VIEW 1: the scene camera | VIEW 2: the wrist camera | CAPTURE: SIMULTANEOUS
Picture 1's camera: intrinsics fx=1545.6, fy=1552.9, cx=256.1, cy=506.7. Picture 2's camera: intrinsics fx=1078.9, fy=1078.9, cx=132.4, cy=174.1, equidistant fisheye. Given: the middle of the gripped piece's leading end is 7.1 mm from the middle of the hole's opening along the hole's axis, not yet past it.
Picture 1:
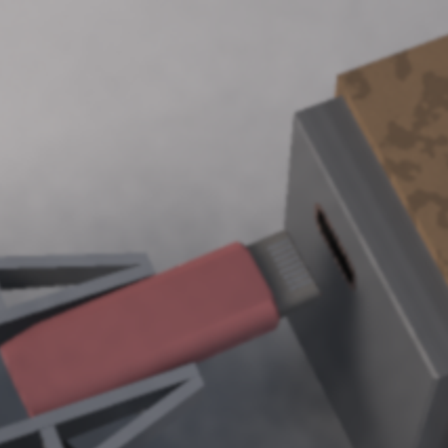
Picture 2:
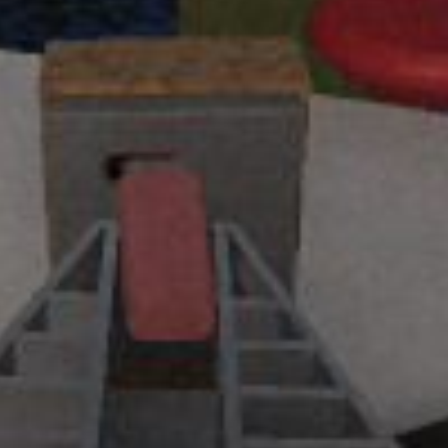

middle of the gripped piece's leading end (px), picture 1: (302, 265)
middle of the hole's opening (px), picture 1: (335, 246)
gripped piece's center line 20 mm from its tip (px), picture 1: (180, 317)
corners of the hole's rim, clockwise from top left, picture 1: (318, 205), (354, 272), (351, 288), (316, 221)
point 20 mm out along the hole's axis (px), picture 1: (215, 293)
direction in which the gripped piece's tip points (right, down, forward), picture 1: [0.89, -0.40, 0.19]
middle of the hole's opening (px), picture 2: (140, 167)
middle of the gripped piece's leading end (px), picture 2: (156, 168)
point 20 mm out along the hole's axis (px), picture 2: (140, 224)
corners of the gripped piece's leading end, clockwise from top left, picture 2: (122, 158), (190, 158), (188, 178), (122, 178)
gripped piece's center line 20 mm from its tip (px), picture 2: (162, 227)
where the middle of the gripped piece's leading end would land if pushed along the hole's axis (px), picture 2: (155, 150)
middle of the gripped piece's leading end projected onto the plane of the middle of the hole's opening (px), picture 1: (345, 248)

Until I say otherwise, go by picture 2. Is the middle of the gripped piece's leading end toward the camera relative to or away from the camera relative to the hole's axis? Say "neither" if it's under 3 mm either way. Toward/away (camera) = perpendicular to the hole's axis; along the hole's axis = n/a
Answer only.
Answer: toward

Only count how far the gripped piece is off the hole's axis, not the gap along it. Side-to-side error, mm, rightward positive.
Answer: 2.9 mm

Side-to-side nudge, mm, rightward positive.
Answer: -2.9 mm

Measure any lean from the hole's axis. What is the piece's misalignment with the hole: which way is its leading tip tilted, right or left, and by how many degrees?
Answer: Left, 2.0 degrees

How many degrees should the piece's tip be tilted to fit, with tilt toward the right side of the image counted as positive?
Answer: 2.0°
